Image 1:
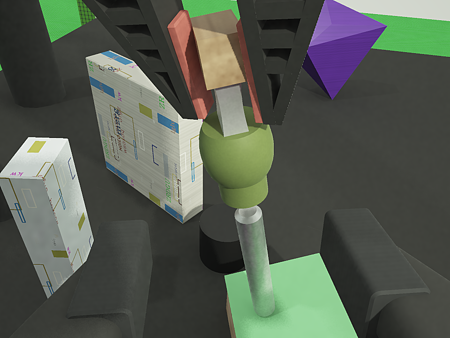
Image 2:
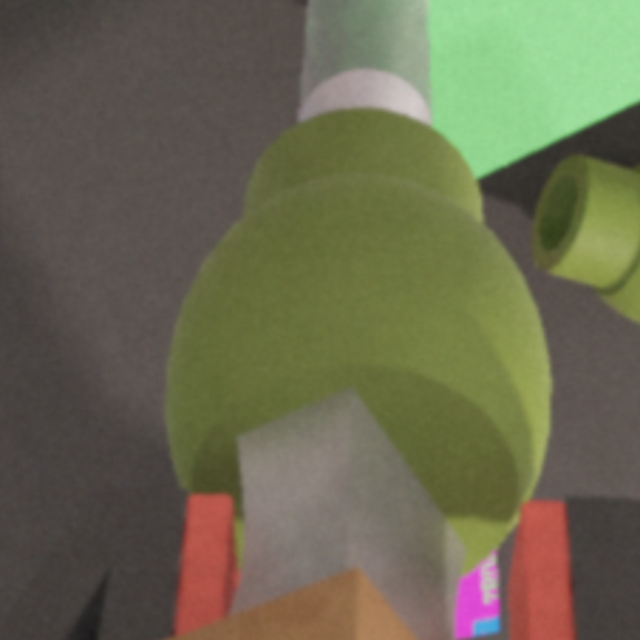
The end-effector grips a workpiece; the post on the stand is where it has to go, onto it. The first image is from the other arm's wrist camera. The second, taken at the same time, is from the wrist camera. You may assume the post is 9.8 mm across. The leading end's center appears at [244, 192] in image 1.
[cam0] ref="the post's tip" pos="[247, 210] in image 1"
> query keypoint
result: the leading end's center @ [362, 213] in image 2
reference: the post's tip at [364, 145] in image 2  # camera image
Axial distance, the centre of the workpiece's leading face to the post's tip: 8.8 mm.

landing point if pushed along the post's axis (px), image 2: [364, 145]
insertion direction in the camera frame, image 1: [0.16, 0.77, 0.62]
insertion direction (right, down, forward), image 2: [0.02, -0.73, 0.69]
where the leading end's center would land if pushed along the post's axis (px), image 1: [247, 210]
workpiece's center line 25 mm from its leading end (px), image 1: [233, 130]
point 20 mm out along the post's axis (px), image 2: [360, 311]
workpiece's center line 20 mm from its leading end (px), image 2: [357, 401]
